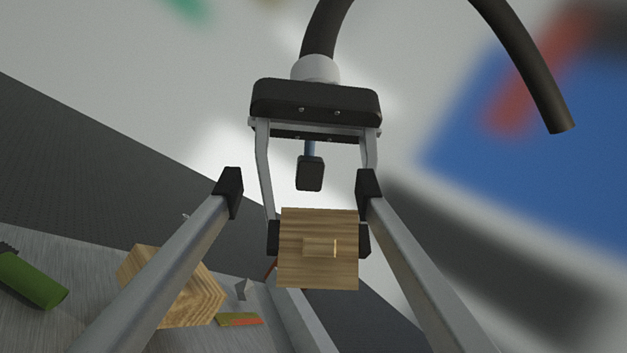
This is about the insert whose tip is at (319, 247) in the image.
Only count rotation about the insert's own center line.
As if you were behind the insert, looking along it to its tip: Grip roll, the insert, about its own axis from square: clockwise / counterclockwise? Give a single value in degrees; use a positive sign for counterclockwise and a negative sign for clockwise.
0
